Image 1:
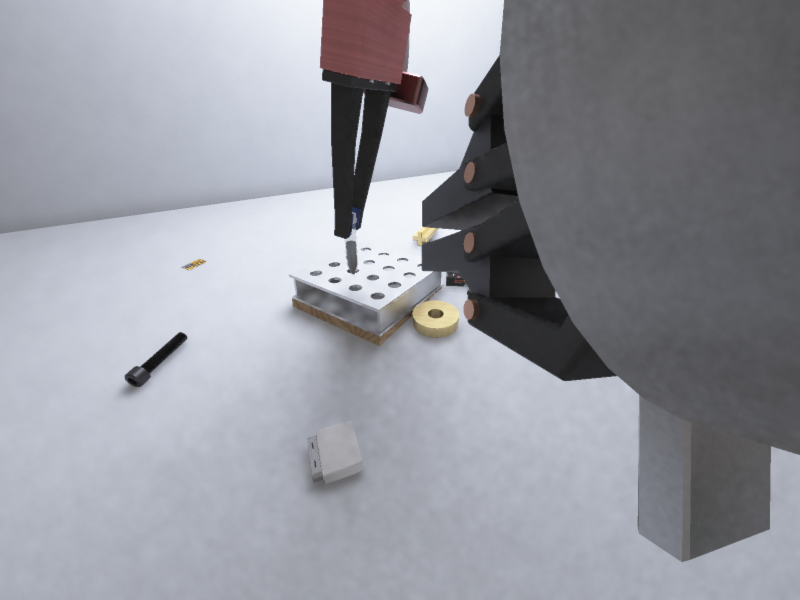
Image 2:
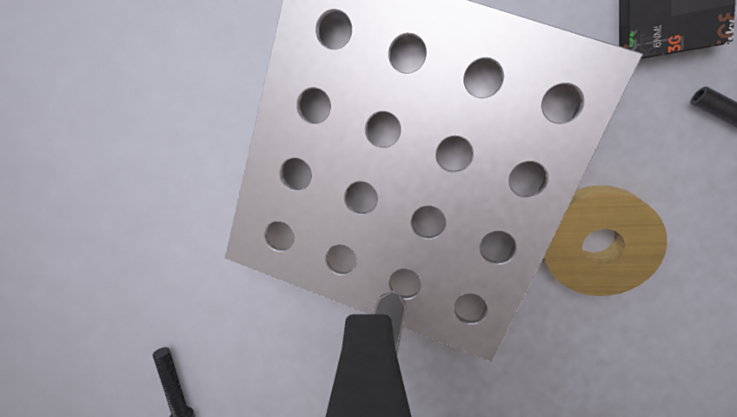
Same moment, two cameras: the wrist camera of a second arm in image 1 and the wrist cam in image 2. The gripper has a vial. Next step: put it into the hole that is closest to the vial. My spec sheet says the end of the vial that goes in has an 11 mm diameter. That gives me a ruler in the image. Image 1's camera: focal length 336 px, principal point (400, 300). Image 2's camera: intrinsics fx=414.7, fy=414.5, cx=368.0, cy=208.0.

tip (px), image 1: (353, 274)
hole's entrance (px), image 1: (355, 287)
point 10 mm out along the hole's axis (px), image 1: (354, 278)
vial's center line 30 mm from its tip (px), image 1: (351, 245)
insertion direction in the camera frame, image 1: [-0.01, 0.86, 0.51]
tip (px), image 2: (394, 293)
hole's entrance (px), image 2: (404, 284)
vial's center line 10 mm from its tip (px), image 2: (391, 306)
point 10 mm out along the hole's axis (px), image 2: (401, 295)
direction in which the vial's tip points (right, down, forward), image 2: [0.19, -0.28, 0.94]
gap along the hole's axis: 13.4 mm
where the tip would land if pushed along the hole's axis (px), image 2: (398, 278)
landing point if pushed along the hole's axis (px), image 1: (354, 286)

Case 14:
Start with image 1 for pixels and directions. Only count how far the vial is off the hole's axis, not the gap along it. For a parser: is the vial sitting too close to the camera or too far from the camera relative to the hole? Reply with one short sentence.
It is too far from the camera.

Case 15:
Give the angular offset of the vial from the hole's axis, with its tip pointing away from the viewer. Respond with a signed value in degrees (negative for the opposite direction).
+1.8

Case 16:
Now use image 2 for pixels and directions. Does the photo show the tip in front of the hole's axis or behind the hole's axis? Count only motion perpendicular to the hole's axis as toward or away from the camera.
in front

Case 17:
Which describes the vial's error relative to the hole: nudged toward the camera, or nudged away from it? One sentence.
It's nudged toward the camera.

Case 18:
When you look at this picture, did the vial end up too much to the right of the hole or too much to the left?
left

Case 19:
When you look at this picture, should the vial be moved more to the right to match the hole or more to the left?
right
